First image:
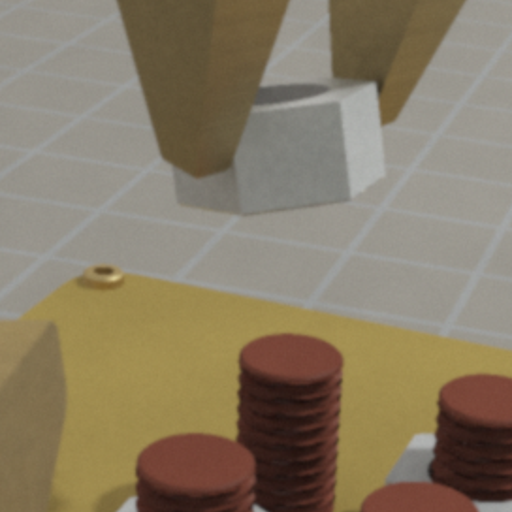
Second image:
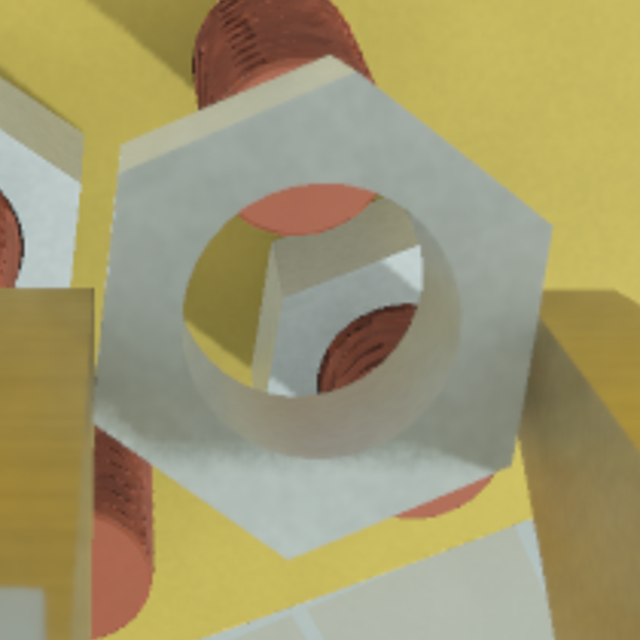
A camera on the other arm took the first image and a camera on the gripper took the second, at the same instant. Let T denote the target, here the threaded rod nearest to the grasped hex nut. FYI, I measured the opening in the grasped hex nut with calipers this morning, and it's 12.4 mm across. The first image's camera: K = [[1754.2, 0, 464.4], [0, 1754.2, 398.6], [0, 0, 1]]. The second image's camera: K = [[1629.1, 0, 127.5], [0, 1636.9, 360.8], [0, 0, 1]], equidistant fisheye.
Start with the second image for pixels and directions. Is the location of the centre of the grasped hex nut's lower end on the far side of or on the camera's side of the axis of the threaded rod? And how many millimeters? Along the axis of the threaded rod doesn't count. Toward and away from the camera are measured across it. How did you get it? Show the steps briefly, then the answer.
The second image: leading end at [300, 276], threaded rod at [300, 150]
The first image: leading end at [283, 191], threaded rod at [291, 354]
Let g be the gap along the axis, d the offset away from the second image's camera, and s the offset to the right in the second image
s ≈ -1.7 mm
In the second image it looks 6.0 mm out along the axis: 0.36 g + 0.93 d + 0.02 s = 6.0
In the first image it looks 17.1 mm out along the axis: 0.9 g - 0.2 d + 0.39 s = 17.1
Solving: g = 19.5 mm, d = -1.1 mm
Final answer: Camera's side, 1.1 mm
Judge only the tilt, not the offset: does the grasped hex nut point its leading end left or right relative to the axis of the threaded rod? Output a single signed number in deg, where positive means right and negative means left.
-3
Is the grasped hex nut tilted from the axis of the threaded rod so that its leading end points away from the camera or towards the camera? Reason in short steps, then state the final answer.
If it were straight, the grasped hex nut would be seen about 25° from end-on
It's seen about 13° from end-on
Its tail end leans 25 - 13 = 12° towards the camera, so its leading end points away from the camera
Final answer: Away
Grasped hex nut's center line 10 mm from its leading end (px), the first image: [271, 96]
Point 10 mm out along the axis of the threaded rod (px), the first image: [295, 271]
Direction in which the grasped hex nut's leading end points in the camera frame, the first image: [0.09, 0.94, 0.33]
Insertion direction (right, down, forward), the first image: [-0.09, 0.89, 0.45]
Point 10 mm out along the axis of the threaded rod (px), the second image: [317, 213]
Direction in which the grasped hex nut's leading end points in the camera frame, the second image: [0.01, -0.25, 0.97]
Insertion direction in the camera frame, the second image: [0.00, -0.46, 0.89]
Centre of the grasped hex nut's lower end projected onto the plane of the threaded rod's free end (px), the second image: [269, 141]
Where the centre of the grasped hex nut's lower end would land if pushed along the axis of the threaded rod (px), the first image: [275, 357]
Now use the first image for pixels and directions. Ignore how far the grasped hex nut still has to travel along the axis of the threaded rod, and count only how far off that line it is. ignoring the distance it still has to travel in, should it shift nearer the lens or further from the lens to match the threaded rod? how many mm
further from the lens, 1.0 mm
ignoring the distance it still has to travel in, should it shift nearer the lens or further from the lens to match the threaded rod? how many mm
further from the lens, 1.0 mm
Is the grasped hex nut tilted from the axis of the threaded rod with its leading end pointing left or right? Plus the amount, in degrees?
Right, 10°
